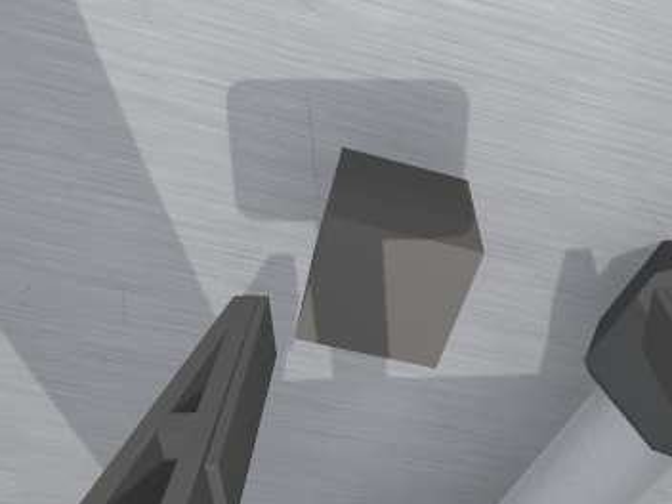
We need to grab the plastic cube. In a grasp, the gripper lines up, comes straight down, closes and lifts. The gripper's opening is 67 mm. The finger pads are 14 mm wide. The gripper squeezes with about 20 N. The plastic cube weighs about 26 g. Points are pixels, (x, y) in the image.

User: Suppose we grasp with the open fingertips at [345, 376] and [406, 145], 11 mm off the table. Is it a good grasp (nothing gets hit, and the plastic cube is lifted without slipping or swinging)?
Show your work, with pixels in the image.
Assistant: Way in: clear.
The fingers overlap it by 20 mm from their tips.
Width at the pads: 30 mm
Once gripped, the pads press on it head-on.
Weight: about 26 g
Center of mass: [387, 253], 2 mm horizontally from the middle of where it's gripped
The pads can hold that.
Answer: Yes
